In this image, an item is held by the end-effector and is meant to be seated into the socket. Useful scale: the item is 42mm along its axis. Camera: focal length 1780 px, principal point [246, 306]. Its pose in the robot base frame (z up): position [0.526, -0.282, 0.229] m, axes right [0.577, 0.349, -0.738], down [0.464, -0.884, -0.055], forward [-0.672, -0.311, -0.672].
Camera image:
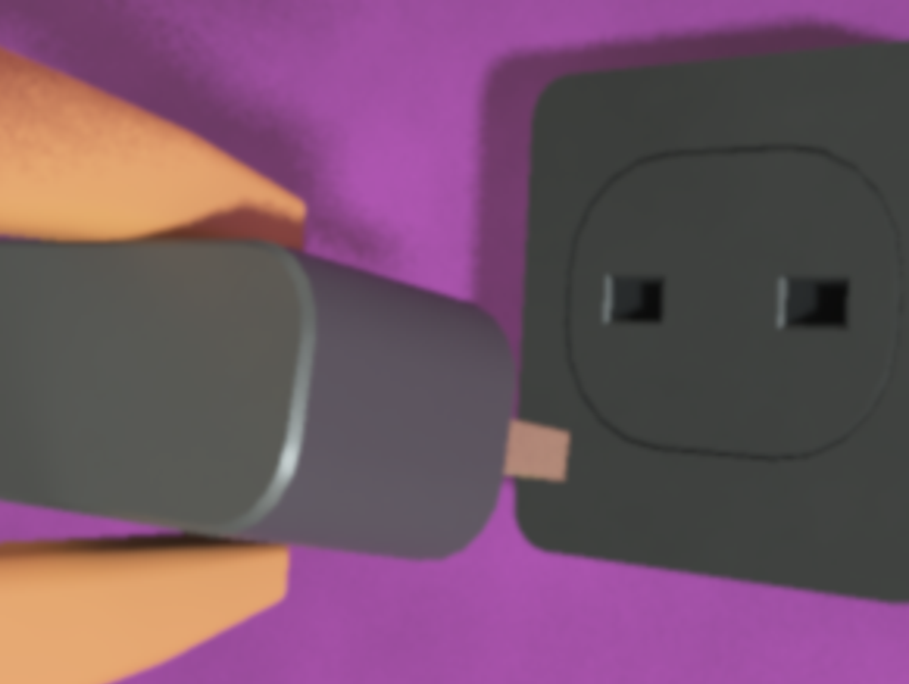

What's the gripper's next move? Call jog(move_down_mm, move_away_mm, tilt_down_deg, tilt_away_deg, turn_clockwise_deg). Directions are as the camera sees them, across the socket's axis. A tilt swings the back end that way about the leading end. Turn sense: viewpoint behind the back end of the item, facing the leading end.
jog(-15.5, -0.1, 7, 3, 0)
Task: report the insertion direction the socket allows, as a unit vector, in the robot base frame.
[0.00, 0.00, -1.00]
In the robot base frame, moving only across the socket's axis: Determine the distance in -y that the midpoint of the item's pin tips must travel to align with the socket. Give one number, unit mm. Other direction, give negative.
-13.9
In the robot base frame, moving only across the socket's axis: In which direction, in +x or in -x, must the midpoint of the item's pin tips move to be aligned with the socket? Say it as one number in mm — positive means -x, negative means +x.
+6.8
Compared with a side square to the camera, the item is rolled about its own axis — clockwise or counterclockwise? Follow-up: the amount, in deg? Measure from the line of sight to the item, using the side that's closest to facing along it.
Counterclockwise, 5°
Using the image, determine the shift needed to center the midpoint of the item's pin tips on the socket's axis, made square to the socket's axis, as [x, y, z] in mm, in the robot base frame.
[-6.8, 13.9, 0.0]
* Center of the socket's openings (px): [719, 301]
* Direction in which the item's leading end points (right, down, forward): [0.69, 0.18, 0.71]
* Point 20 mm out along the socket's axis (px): [607, 289]
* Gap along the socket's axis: 44.0 mm
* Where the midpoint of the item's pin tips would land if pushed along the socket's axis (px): [712, 445]
